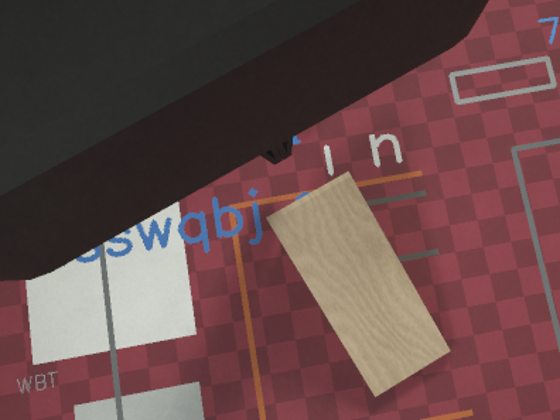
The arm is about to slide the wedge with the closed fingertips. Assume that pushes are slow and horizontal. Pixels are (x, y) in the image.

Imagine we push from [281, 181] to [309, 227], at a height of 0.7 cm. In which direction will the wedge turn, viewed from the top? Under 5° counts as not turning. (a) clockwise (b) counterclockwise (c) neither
c
